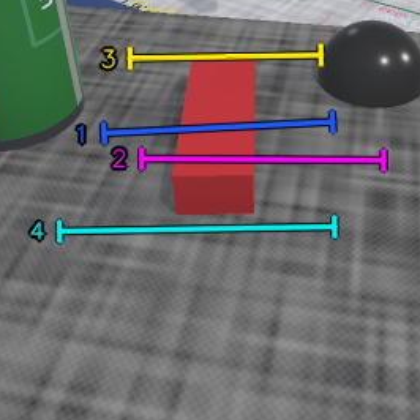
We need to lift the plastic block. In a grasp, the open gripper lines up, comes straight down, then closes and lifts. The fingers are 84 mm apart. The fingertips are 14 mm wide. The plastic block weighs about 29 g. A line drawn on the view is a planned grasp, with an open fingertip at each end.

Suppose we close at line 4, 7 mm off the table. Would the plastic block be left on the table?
Yes
